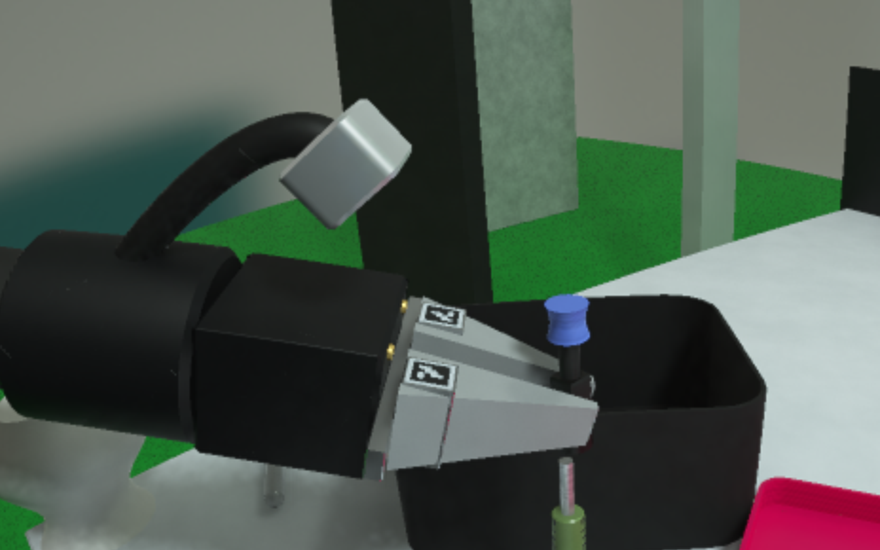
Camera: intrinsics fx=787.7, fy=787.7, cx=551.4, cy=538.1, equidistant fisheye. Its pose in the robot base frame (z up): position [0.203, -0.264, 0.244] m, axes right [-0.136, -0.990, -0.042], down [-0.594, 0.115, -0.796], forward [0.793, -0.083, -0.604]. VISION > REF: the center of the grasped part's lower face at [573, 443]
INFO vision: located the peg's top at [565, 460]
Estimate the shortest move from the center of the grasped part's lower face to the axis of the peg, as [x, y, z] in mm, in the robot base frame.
[0.5, 3.0, 0.0]
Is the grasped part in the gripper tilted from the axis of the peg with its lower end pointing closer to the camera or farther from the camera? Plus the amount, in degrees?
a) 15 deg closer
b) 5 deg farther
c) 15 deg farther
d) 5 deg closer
b
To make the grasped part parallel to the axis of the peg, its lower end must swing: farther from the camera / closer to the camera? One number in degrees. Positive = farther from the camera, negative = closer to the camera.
-5
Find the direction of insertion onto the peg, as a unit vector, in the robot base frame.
[0.00, 0.00, -1.00]
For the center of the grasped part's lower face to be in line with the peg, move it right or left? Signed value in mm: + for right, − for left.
-3.1
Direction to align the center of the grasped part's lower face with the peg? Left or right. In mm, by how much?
3.1 mm left
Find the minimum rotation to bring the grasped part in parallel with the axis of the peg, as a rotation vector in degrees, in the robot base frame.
[1, 5, 0]
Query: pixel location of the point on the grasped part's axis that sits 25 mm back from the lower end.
[570, 385]
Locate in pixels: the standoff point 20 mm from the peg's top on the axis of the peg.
[564, 413]
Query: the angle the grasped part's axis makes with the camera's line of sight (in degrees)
55
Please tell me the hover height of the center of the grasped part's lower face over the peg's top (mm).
7.4
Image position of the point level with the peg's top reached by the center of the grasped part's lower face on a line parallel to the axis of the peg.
[574, 460]
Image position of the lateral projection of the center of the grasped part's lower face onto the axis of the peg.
[565, 443]
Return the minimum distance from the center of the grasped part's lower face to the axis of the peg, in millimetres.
3.1
